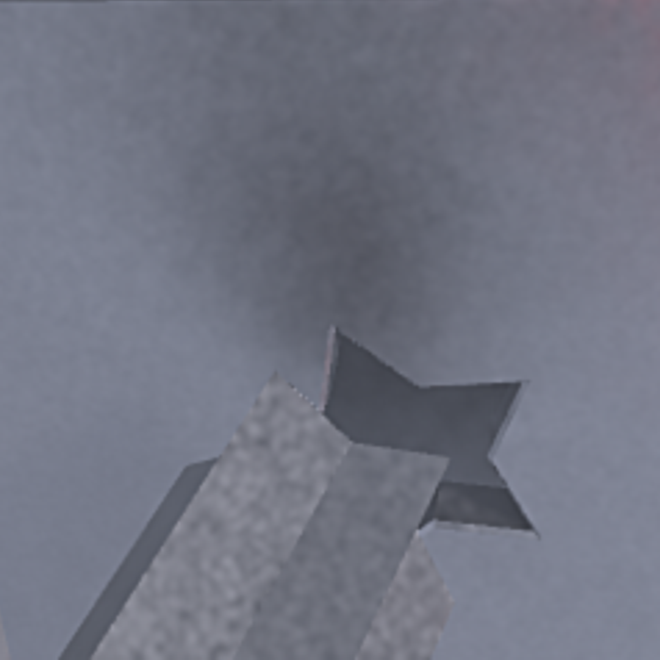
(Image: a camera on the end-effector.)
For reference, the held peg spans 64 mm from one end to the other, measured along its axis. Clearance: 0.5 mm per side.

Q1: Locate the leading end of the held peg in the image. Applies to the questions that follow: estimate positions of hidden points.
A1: [337, 488]

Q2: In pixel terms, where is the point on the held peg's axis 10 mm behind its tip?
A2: [272, 607]

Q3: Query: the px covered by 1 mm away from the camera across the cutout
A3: 11.0

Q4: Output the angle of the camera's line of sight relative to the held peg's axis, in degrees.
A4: 49 degrees

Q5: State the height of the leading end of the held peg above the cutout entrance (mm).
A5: 9 mm

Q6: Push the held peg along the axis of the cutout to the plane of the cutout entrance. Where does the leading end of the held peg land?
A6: [363, 389]

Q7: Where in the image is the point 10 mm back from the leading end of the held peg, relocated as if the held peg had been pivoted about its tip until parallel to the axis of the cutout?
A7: [304, 610]

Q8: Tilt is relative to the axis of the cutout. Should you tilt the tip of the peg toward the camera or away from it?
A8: away

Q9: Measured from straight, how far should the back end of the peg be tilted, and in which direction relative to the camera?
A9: 4°, toward the camera

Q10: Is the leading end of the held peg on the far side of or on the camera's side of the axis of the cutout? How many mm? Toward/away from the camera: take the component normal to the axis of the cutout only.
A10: camera's side, 5 mm

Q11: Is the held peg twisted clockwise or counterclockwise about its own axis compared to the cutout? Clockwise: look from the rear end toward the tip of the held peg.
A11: clockwise

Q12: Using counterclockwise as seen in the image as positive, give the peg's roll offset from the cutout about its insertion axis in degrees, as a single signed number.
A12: -4

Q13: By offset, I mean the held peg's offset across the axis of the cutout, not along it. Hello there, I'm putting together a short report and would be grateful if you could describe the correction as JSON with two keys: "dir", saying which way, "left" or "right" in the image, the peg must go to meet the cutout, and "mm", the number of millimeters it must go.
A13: {"dir": "right", "mm": 4}
